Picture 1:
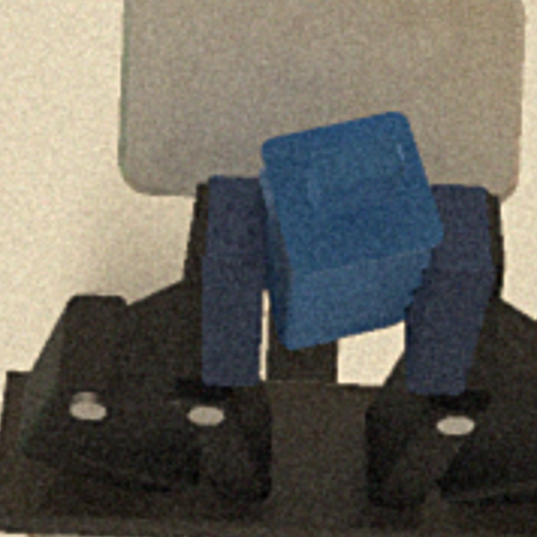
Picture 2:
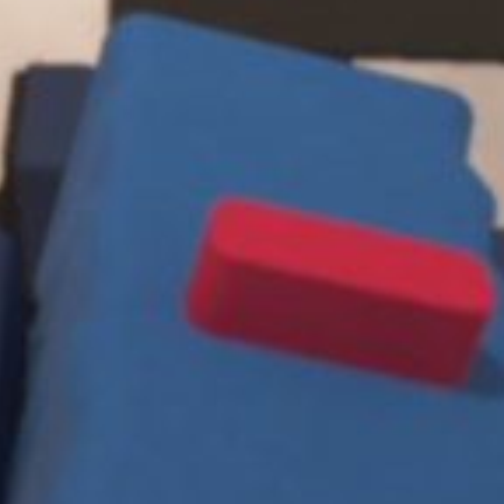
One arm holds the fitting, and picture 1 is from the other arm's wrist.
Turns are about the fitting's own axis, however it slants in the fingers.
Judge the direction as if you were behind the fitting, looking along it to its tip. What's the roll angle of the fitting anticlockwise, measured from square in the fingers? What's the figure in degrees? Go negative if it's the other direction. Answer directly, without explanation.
-16
